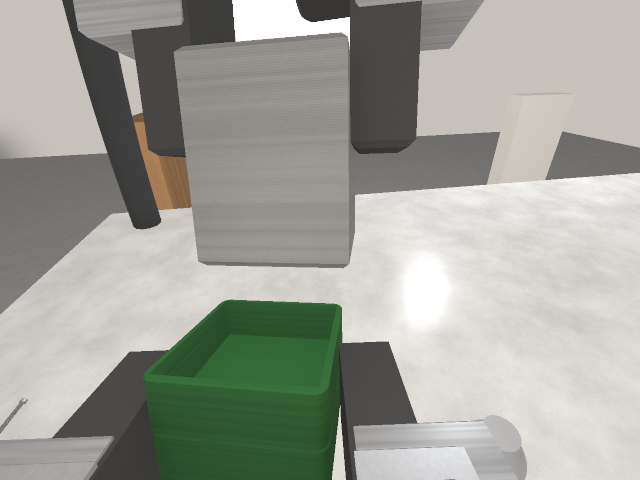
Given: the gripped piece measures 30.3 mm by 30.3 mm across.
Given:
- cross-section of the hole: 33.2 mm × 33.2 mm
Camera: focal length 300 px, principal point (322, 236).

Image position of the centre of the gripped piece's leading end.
(290, 248)
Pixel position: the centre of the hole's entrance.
(260, 333)
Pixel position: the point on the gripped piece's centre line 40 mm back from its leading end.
(281, 68)
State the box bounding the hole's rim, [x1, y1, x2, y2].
[148, 301, 336, 387]
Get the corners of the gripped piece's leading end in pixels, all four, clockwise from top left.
(207, 265), (255, 236), (350, 237), (343, 268)
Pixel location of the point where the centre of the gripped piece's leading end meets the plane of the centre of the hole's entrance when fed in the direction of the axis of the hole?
(293, 320)
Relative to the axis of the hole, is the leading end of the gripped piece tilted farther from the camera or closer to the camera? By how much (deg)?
0°
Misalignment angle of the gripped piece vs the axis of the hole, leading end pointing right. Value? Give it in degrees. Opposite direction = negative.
0
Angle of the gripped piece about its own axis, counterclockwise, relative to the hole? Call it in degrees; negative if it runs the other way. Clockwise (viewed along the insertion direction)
0
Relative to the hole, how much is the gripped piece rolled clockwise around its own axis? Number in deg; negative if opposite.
0
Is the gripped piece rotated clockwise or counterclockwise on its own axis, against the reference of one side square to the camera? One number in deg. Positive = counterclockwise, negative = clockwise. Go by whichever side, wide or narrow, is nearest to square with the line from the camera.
-15
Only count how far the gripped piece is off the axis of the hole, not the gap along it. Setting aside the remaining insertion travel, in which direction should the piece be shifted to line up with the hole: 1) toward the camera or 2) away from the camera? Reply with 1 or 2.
1
